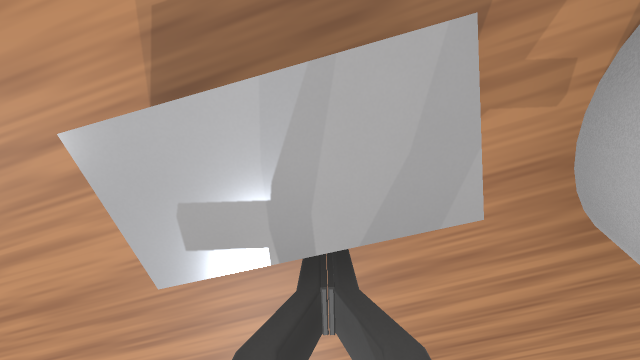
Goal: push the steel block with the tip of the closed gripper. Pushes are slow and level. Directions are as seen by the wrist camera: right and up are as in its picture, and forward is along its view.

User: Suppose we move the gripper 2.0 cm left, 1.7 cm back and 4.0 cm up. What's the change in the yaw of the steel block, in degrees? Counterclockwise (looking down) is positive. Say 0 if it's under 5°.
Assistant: -16

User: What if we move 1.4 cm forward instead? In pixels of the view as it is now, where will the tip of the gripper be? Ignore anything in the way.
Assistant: (325, 252)

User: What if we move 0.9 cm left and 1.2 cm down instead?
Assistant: (304, 288)
